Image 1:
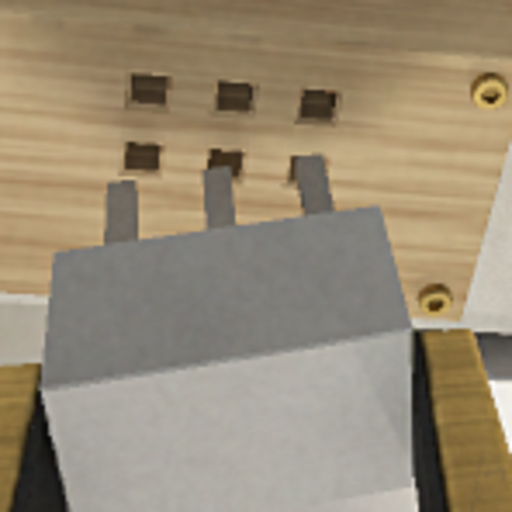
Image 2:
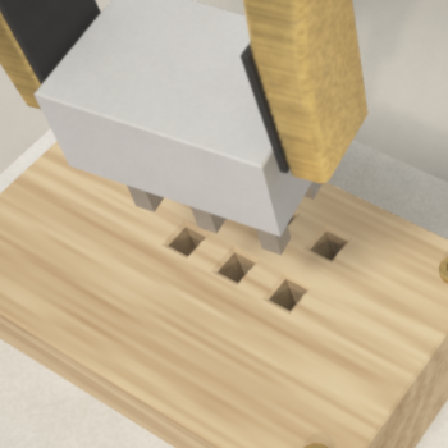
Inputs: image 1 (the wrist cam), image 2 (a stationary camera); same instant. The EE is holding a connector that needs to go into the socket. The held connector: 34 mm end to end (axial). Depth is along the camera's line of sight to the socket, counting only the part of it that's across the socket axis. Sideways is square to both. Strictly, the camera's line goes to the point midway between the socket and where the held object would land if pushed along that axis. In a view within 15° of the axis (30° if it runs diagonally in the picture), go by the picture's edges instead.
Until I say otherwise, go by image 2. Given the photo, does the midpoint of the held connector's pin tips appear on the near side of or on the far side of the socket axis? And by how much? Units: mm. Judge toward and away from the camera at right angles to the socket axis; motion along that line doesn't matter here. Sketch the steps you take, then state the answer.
Image 2: leading end at [230, 194], socket at [256, 241]
Image 1: leading end at [221, 213], socket at [229, 133]
Let g be the gap along the axis, d the offset away from image 2's camera, and s the offset to the right in image 2
s ≈ -1.1 mm
In image 2 it looks 9.2 mm out along the axis: 0.62 g + 0.79 d = 9.2
In image 1 it looks 10.2 mm out along the axis: 0.63 g - 0.46 d - 0.63 s = 10.2
Solving: g = 15.0 mm, d = -0.1 mm
So: 0.1 mm to the near side
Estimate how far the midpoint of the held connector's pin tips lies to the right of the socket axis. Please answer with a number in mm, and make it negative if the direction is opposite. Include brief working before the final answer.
Leading end at [230, 194], socket at [256, 241]
Gap along the axis ≈ 15.2 mm
Pushed straight in, it lands at [251, 244]
Its miss has a component of 6.1 px left
Scale that way ≈ 5.63 px/mm
Offset = 6.1 / 5.63 = 1.1 mm
So: -1.1
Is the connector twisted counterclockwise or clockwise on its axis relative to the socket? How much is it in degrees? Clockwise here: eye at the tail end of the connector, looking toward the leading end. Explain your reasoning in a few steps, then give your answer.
Across its leading end, its midline runs from [159, 171] to [302, 218]
Matched to the socket, that would run from [168, 160] to [293, 230]
So it's rolled about 11° counterclockwise
So: 11° counterclockwise
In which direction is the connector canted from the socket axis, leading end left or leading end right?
left
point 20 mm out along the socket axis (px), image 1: [224, 234]
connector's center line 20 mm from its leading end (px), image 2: [207, 124]
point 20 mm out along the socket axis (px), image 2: [228, 174]
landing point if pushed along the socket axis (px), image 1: [225, 139]
